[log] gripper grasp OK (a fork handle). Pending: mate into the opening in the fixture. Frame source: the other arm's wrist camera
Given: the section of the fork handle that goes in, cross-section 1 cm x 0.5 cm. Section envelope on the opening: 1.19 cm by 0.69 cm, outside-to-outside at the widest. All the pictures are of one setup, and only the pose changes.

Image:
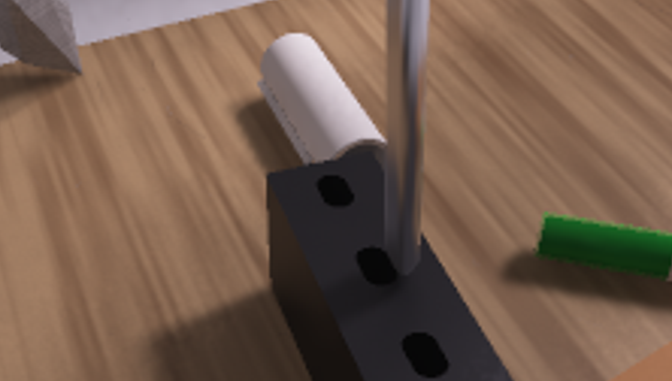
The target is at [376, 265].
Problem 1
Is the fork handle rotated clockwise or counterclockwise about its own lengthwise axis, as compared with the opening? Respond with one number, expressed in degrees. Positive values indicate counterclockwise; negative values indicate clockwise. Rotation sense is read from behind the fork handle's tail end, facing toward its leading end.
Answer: 1
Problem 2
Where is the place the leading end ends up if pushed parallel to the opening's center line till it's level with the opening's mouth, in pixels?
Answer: [400, 272]
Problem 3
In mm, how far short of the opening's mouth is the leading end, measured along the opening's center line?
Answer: 2.0 mm

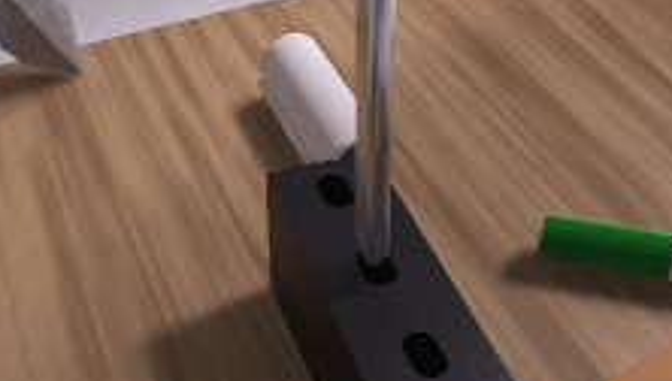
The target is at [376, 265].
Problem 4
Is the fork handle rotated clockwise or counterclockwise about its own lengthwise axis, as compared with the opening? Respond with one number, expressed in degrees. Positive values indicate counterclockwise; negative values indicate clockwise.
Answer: 1
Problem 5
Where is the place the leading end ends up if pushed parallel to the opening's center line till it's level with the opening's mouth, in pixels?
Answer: [371, 266]
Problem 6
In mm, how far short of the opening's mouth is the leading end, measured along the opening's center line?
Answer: 2.6 mm

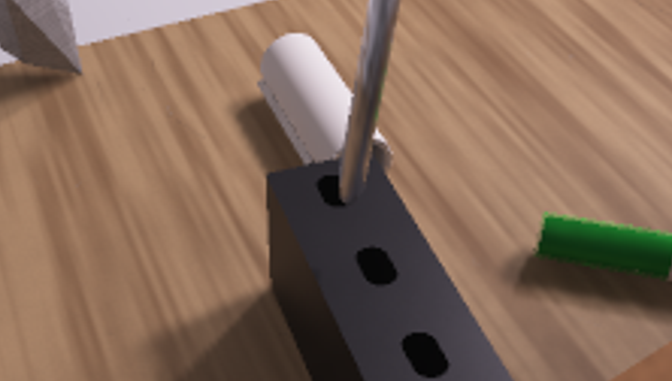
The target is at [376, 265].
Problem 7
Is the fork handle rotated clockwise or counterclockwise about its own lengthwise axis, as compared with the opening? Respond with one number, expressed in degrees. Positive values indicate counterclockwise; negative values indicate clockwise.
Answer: -18
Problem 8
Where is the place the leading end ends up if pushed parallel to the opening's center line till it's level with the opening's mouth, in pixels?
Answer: [347, 238]
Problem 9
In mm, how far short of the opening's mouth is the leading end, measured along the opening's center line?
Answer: 11.8 mm

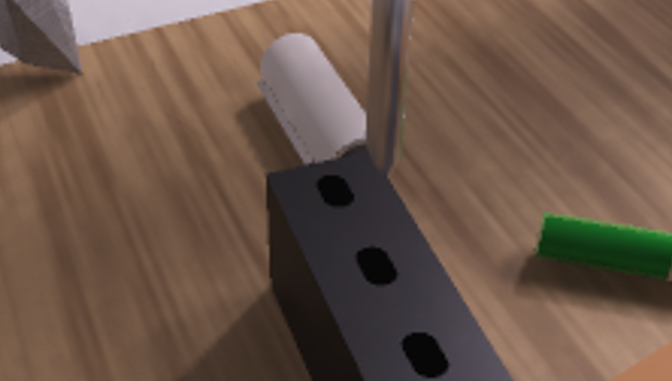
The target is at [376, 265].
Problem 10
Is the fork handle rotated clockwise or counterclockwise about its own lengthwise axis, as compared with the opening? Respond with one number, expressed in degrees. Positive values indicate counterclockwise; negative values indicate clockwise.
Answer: 0
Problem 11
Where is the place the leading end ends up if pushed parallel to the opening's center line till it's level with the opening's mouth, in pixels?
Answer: [376, 265]
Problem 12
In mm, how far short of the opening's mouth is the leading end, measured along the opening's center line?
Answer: 26.3 mm
